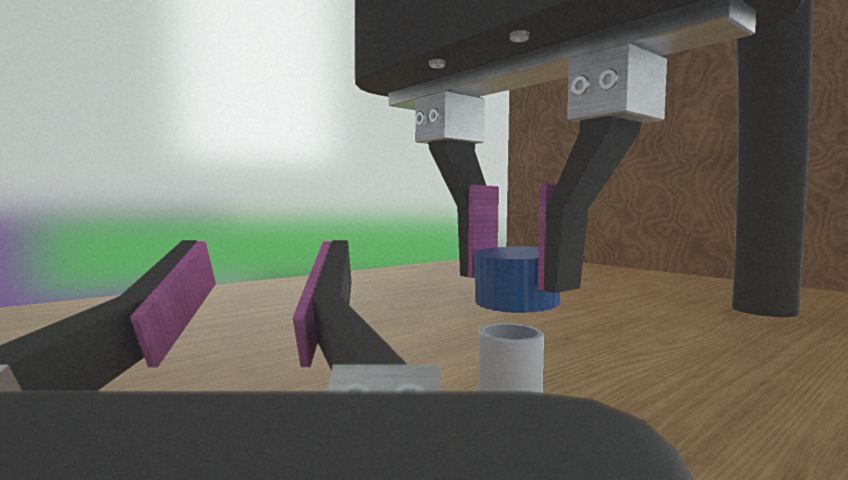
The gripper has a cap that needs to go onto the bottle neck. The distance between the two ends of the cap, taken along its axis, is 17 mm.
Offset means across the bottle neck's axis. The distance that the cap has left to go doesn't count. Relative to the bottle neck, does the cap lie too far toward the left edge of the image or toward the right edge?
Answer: It lies too far toward the right edge.
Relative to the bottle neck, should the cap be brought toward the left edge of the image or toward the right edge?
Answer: It should be brought toward the left edge.
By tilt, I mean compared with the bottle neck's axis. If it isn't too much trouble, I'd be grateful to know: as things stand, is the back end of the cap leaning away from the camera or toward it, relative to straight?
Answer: Toward
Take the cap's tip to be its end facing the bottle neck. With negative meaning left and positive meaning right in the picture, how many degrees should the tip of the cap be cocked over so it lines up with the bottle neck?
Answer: -1.6°
